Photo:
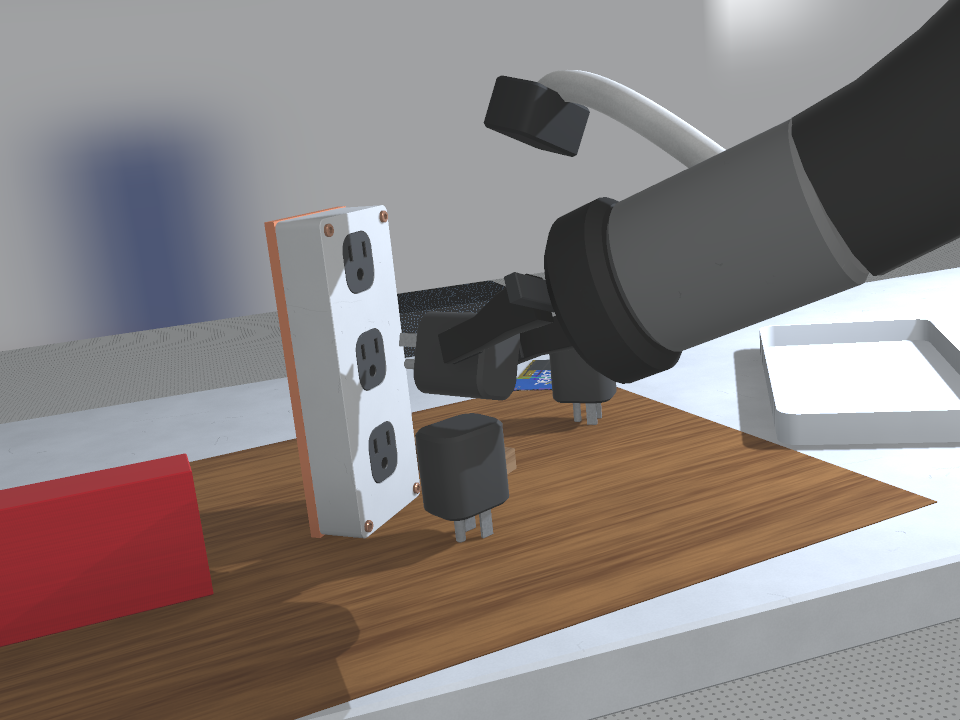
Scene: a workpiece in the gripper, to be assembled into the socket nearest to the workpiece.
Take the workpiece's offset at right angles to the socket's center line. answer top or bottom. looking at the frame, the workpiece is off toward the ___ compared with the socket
top

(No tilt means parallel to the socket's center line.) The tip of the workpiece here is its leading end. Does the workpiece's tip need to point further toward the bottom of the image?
Yes

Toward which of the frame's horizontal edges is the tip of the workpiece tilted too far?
Toward the top edge

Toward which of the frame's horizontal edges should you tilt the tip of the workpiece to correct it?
Toward the bottom edge

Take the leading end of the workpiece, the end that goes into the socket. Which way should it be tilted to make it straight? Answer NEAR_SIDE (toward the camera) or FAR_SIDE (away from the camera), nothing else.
NEAR_SIDE

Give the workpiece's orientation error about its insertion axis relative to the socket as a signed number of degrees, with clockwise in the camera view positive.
19°
